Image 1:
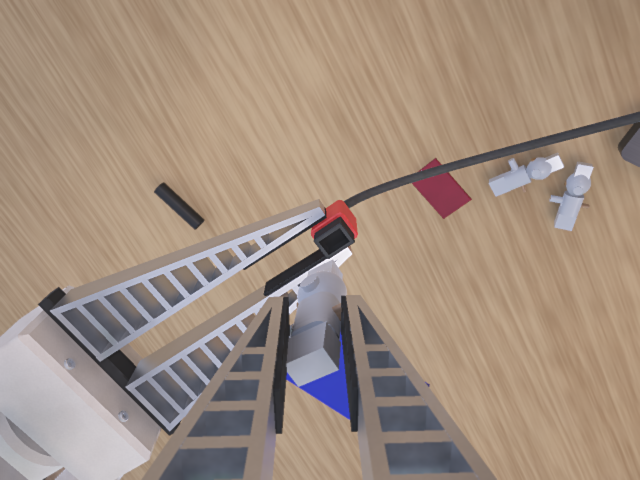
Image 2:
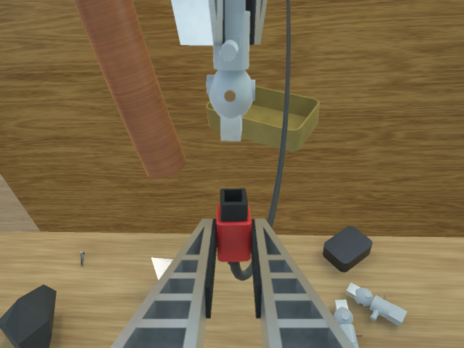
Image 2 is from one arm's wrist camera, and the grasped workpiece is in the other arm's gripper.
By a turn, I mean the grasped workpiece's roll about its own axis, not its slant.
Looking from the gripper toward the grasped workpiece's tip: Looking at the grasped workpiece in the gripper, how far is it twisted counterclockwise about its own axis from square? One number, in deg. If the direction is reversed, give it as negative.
30
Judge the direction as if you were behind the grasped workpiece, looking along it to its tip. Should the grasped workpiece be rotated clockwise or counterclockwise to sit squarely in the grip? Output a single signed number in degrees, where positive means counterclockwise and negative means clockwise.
-30
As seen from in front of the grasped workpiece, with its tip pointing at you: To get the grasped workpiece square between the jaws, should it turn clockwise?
no
